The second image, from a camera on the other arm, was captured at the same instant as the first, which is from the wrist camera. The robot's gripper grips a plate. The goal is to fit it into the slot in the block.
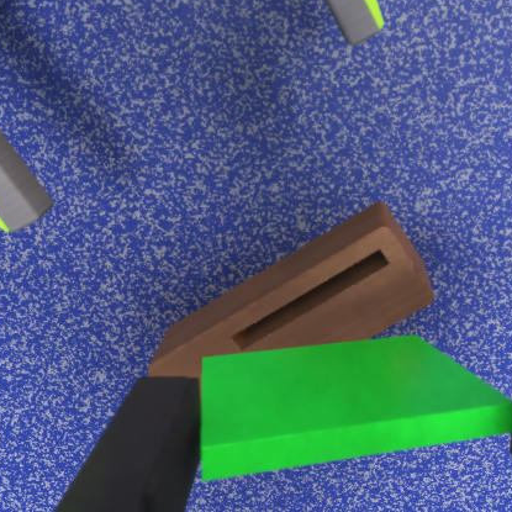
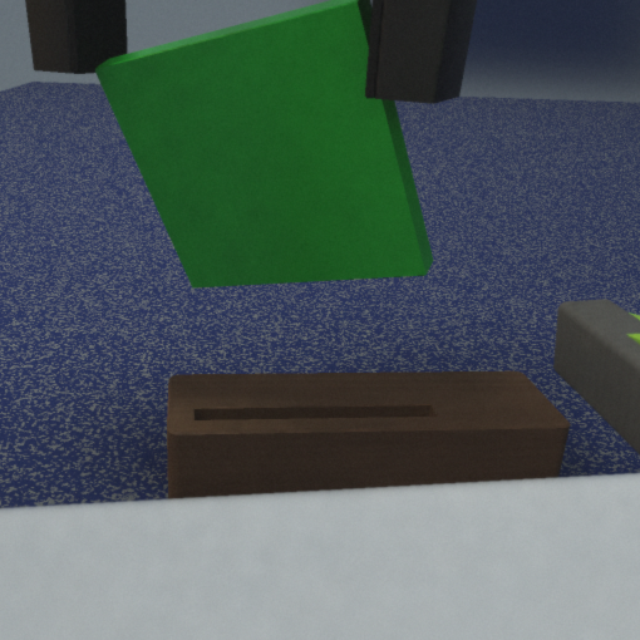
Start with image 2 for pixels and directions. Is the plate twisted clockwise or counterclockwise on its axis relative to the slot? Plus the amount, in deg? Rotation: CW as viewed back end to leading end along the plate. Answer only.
33° clockwise
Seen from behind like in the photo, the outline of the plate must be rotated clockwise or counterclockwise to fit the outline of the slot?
counterclockwise
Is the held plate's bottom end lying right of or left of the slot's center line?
Left
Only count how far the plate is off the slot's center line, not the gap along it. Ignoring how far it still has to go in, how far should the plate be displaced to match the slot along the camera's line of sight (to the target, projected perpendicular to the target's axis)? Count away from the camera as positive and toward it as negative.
+2 mm
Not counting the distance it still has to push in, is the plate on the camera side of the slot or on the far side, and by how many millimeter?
On the camera side, 2 mm.
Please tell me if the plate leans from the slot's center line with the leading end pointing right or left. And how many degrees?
20° right
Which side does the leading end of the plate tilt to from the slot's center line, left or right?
Right
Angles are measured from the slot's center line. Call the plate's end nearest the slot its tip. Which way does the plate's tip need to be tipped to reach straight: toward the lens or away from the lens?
Toward the lens, by 12°.
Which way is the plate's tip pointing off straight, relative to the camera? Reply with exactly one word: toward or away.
away
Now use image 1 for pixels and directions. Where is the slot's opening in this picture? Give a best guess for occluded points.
x=308, y=301
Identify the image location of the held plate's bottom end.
x=314, y=355
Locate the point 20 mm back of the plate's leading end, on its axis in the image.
x=332, y=383
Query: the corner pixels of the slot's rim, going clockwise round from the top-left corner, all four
x=230, y=337, x=379, y=249, x=389, y=264, x=240, y=351
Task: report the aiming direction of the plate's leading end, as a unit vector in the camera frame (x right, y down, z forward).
[-0.24, 0.08, 0.97]
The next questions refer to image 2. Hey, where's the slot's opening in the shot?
x=316, y=411
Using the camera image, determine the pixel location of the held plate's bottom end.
x=304, y=276
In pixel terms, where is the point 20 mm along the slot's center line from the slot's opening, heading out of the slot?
x=322, y=324
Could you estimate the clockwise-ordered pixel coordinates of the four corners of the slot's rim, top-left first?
x=194, y=407, x=430, y=404, x=437, y=415, x=194, y=419
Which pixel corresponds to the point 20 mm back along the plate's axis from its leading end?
x=271, y=183
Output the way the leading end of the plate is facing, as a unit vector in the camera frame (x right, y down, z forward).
[0.32, 0.78, 0.54]
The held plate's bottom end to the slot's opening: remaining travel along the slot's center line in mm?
30 mm
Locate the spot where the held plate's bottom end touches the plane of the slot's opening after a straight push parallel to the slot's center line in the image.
x=296, y=414
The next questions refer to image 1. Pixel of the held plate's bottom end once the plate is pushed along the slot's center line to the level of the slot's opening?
x=319, y=291
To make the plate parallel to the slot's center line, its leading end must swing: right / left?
Right
